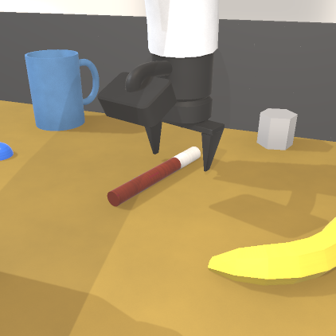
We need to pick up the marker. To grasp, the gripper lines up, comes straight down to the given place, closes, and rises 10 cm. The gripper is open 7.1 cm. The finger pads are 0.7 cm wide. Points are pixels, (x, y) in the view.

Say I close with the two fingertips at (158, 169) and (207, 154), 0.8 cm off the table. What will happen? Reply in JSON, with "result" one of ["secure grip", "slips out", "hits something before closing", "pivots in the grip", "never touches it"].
{"result": "hits something before closing"}
